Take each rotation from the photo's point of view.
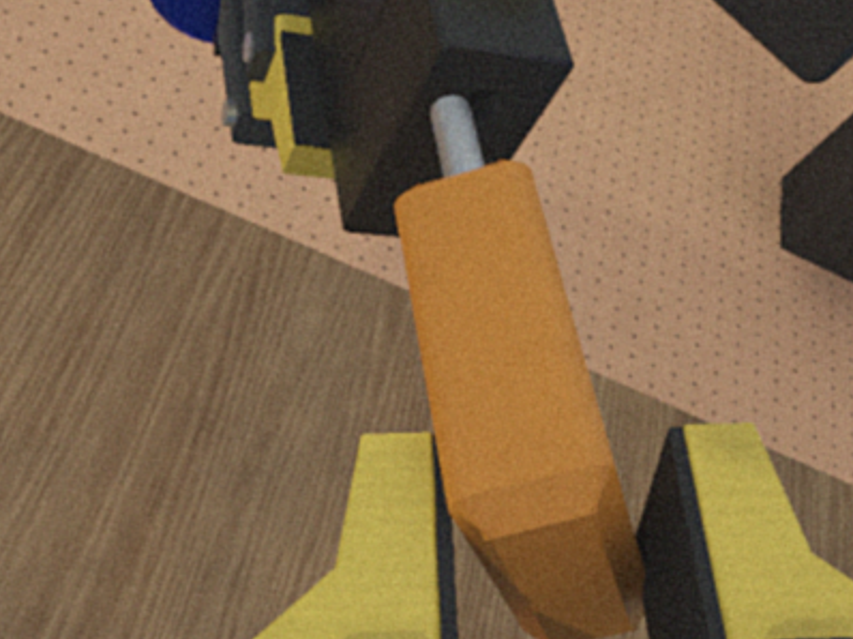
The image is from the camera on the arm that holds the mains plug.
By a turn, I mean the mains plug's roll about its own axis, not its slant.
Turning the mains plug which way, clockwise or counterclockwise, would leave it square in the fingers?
Clockwise

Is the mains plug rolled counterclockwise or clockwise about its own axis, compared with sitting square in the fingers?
Counterclockwise
